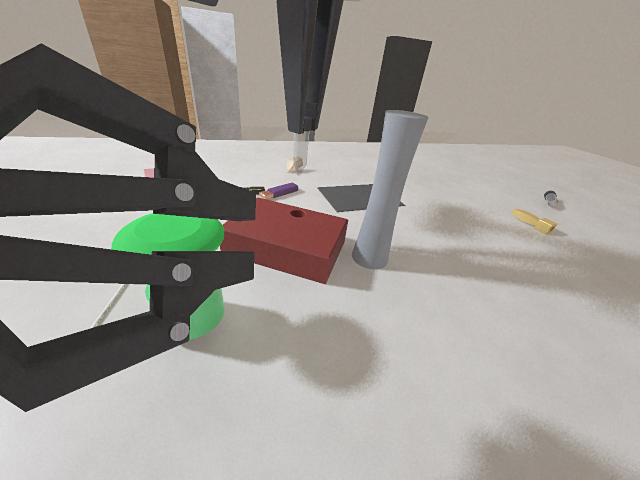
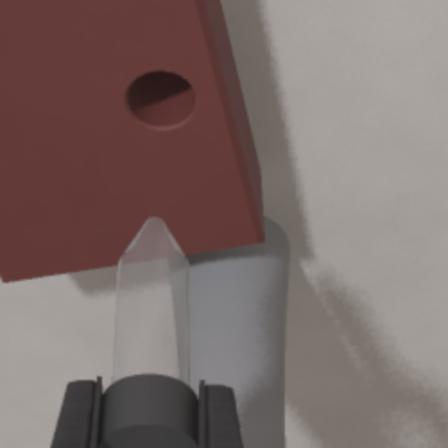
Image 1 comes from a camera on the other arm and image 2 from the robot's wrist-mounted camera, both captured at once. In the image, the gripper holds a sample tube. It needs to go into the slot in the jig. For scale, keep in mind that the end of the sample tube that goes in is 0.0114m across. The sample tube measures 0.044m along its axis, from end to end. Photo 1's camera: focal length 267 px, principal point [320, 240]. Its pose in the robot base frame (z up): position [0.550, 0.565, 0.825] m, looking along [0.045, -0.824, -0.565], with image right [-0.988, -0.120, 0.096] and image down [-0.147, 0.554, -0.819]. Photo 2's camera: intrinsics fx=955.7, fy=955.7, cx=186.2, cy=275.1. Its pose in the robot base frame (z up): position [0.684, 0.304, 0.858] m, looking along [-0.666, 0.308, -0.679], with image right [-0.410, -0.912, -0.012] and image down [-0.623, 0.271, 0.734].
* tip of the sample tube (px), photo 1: [298, 175]
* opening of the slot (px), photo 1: [298, 213]
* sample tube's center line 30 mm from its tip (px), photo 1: [301, 137]
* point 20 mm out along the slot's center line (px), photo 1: [299, 192]
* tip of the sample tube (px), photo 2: [155, 223]
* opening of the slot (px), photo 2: [161, 101]
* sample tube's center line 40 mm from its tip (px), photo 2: [149, 425]
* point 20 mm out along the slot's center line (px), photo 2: [158, 169]
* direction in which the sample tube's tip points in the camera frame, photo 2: [0.00, -0.74, 0.67]
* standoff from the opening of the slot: 35.5 mm
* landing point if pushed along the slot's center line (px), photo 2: [161, 94]
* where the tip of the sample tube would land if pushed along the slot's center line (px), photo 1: [296, 212]
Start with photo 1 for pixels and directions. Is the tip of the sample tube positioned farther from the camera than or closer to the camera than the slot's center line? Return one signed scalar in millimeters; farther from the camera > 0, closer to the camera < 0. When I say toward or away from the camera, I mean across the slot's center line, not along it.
0.9
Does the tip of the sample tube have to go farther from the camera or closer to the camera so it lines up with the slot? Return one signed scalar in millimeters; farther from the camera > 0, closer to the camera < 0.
-0.9
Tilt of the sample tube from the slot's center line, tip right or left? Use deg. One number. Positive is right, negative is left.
-1
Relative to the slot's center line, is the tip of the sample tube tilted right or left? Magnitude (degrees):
left, 1°
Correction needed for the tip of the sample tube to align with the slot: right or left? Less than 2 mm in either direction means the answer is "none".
none
